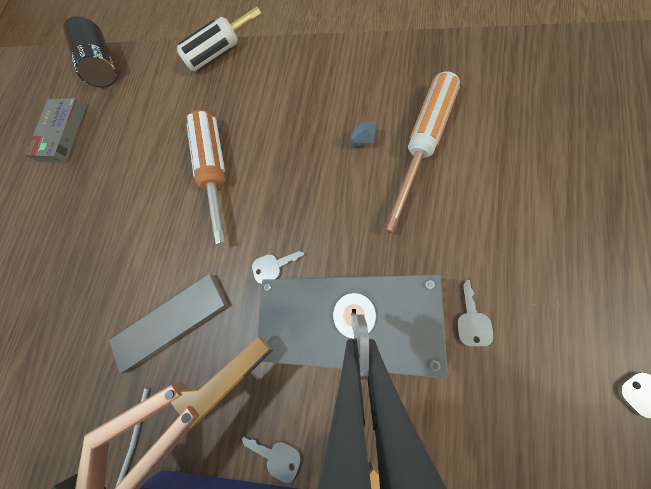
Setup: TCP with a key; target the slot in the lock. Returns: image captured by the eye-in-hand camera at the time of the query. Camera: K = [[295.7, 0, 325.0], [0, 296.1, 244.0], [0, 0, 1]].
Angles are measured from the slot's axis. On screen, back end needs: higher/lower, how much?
Higher, 22°
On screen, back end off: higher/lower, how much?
Lower, 22°
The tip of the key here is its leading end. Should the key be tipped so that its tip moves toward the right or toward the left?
Its tip should move toward the right.
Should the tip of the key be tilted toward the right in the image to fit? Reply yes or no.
yes
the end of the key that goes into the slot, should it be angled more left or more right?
right
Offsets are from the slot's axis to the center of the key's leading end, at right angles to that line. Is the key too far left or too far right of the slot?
right
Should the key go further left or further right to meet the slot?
left
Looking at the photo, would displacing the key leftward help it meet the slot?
Yes
